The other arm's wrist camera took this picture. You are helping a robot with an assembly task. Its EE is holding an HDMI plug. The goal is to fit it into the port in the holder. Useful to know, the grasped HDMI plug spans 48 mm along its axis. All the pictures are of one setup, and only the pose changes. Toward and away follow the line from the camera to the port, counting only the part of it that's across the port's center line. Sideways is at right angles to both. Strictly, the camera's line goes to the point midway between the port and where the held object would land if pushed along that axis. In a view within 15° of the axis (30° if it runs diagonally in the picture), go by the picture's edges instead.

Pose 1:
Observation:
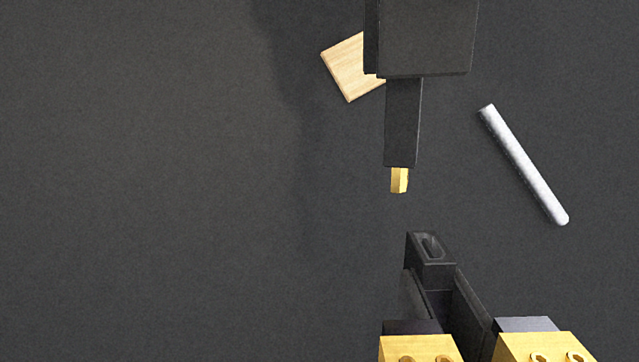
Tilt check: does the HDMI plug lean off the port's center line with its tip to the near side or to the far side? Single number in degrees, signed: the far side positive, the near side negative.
-2
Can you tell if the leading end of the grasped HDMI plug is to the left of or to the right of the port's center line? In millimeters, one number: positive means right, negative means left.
-11.2
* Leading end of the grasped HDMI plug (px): x=399, y=186
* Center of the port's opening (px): x=430, y=245
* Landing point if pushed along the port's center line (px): x=396, y=237

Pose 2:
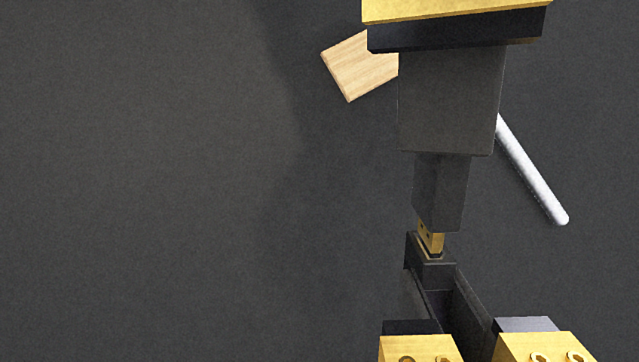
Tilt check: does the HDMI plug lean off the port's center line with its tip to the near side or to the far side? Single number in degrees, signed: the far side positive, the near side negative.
0
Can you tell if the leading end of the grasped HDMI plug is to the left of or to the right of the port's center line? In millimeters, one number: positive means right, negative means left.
0.0
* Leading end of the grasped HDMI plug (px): x=430, y=241
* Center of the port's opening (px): x=430, y=245
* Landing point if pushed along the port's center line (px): x=429, y=244

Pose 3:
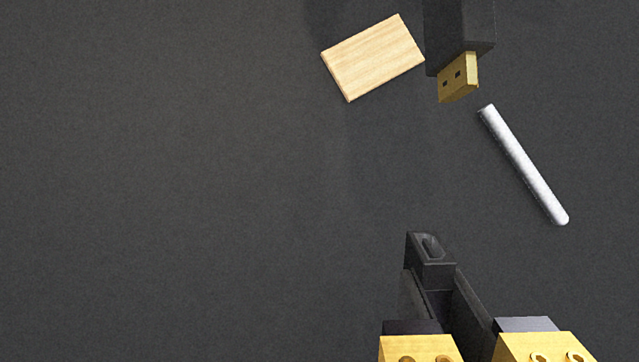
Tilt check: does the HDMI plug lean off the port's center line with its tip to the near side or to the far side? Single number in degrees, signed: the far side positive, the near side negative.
-25
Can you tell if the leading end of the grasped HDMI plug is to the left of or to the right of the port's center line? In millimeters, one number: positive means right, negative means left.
2.8
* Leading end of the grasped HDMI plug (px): x=459, y=94
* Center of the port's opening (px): x=430, y=245
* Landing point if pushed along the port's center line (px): x=439, y=245

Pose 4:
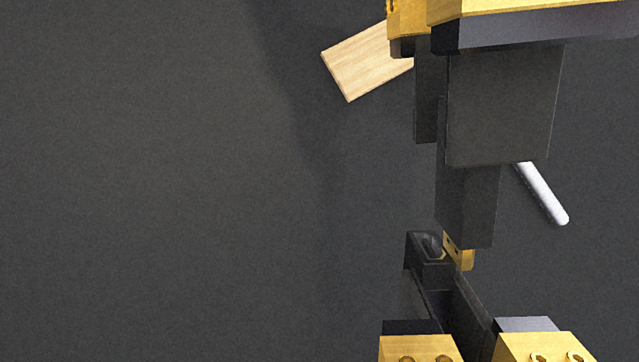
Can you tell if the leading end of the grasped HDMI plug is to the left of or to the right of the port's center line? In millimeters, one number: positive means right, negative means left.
8.9
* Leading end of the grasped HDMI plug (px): x=458, y=257
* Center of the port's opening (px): x=430, y=245
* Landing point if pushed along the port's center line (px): x=458, y=258

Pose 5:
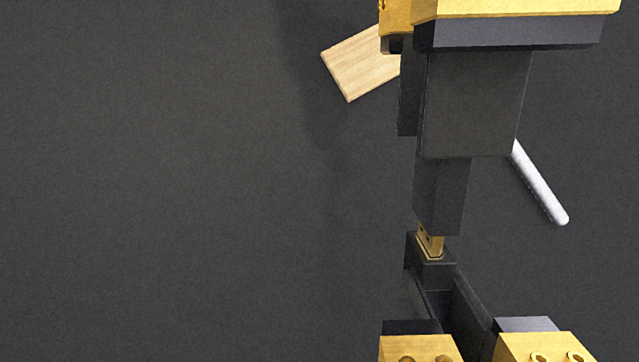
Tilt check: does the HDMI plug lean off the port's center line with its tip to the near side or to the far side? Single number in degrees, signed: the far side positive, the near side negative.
0
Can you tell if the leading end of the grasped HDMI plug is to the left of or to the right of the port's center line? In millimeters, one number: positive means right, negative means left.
0.0
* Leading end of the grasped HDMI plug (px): x=430, y=244
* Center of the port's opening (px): x=430, y=245
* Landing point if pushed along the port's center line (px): x=430, y=245

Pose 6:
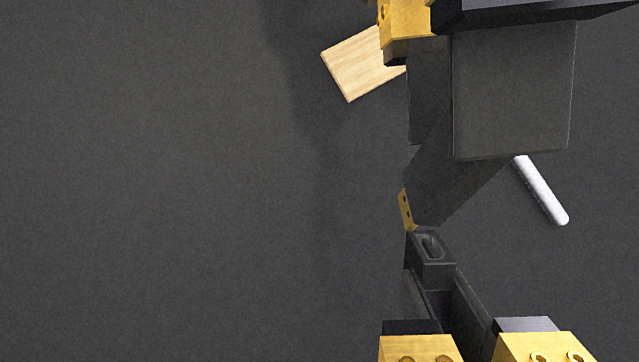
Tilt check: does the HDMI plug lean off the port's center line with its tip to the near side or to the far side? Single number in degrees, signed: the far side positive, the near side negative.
24
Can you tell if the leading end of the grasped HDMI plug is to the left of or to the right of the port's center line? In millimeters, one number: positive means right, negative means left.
-8.5
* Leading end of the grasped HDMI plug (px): x=406, y=213
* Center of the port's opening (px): x=430, y=245
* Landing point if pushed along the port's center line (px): x=404, y=233
